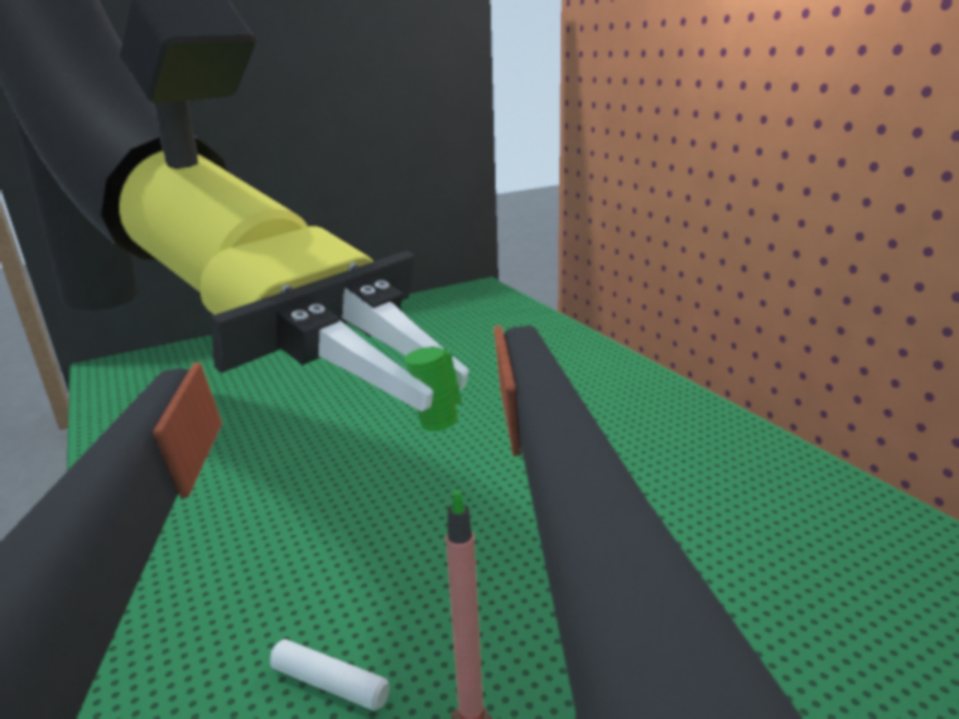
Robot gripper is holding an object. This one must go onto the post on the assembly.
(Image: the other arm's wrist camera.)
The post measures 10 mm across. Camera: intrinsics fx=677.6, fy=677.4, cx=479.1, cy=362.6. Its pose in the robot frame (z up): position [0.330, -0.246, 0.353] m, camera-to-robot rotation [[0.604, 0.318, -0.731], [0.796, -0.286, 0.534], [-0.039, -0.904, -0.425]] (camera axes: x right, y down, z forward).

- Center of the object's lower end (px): x=439, y=421
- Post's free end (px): x=457, y=492
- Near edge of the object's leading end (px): x=440, y=431
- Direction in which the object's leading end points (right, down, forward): [0.17, 0.90, 0.41]
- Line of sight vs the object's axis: 62 degrees
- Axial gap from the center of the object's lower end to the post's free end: 28.9 mm
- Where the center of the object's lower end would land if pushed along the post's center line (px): x=444, y=484

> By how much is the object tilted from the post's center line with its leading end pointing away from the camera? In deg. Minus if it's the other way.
-1

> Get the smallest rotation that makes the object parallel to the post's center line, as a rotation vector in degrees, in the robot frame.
[-6, 5, 0]

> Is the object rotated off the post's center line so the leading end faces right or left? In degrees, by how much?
Right, 8 degrees

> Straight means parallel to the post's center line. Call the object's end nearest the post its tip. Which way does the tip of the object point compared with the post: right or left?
Right

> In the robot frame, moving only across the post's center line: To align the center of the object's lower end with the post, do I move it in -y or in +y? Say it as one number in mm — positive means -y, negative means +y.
-0.7

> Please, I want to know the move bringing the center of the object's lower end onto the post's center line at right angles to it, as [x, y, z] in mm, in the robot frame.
[7.7, 0.7, 0.0]

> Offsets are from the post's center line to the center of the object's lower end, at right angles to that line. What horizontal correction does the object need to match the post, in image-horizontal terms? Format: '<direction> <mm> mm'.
right 4.8 mm

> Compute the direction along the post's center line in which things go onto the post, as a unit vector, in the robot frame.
[0.00, 0.00, -1.00]

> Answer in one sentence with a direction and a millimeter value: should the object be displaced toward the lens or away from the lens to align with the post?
It should be displaced 6.1 mm toward the lens.

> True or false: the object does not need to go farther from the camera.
True
